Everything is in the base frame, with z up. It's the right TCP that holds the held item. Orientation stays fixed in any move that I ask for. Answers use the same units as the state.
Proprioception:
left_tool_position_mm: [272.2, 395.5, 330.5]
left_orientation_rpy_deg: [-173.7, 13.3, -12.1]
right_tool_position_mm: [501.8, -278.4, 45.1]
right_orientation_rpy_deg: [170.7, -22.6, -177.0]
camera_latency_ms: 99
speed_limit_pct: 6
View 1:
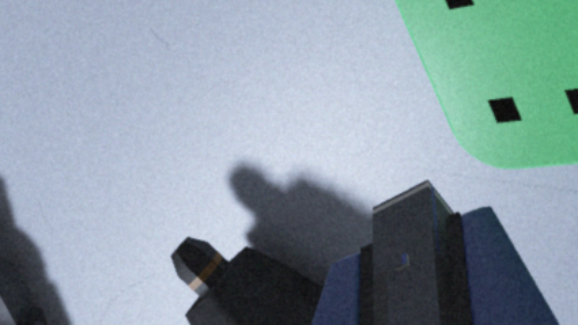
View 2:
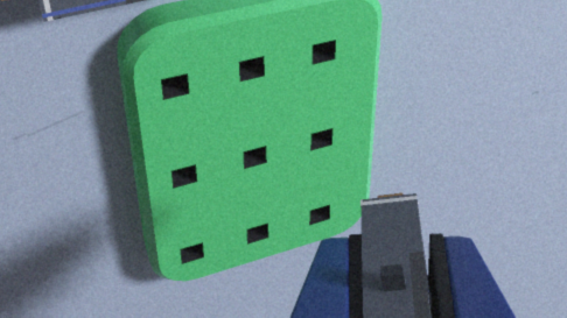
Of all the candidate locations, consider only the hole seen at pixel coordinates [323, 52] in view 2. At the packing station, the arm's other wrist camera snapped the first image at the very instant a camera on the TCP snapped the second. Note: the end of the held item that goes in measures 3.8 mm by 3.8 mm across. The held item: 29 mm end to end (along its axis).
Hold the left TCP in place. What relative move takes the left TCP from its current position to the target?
[0.0, 0.0, 0.0]
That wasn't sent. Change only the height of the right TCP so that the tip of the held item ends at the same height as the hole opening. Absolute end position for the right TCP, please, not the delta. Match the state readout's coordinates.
[501.8, -278.4, 16.0]
